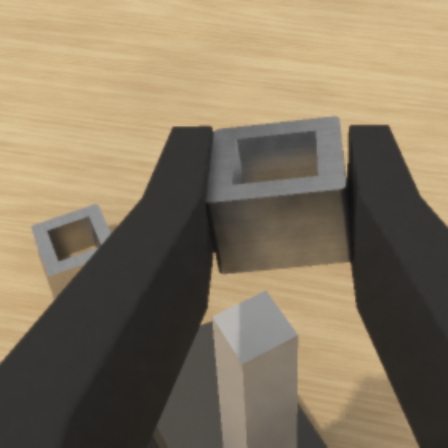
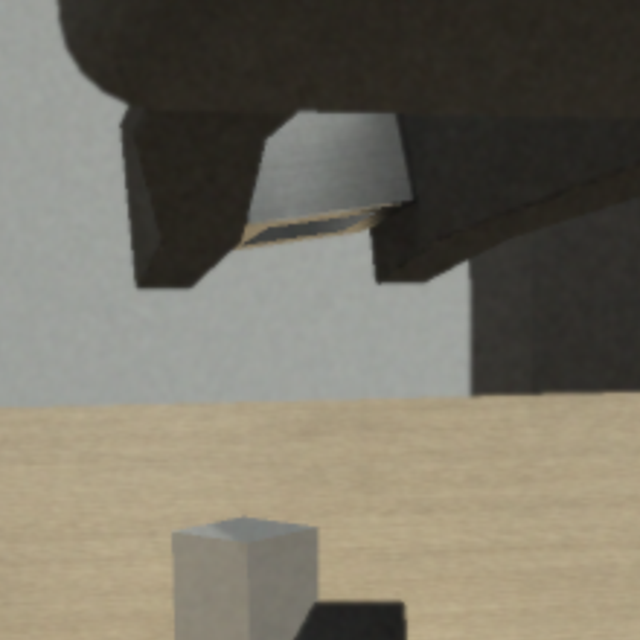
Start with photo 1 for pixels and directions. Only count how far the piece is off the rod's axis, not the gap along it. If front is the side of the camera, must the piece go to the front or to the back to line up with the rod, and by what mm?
To the back, 6.9 mm.
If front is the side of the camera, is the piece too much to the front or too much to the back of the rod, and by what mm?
Too much to the front, 6.9 mm.
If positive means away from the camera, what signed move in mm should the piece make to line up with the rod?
+6.9 mm
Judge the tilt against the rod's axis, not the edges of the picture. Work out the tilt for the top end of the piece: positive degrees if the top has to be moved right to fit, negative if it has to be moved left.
+7°
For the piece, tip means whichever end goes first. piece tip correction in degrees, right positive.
-7
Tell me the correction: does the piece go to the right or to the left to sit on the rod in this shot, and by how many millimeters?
To the left, 6.1 millimeters
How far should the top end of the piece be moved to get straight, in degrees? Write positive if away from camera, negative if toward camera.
-12°
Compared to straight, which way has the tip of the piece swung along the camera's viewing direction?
Toward the camera
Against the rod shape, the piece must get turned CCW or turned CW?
CCW
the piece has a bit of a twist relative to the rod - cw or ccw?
cw
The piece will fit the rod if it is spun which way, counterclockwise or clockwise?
counterclockwise
